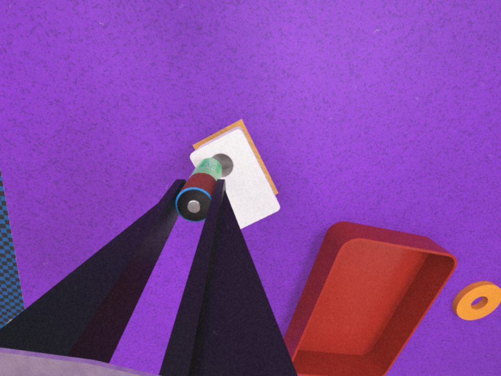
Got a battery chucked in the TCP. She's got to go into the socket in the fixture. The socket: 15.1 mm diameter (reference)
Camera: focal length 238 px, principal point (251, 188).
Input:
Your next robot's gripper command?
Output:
Tilt the battery's tail end 2.4 degrees toward the top of the picture, pivoting on its leading end. Shift the battery 6 mm to the right. Then slide it straight in.
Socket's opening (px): (221, 165)
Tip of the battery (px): (209, 169)
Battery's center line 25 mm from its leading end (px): (203, 184)
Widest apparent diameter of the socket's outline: 25 px
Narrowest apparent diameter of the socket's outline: 24 px
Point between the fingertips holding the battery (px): (202, 186)
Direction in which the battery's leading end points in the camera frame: [-0.05, -0.34, 0.94]
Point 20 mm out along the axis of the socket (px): (218, 173)
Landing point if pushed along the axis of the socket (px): (211, 165)
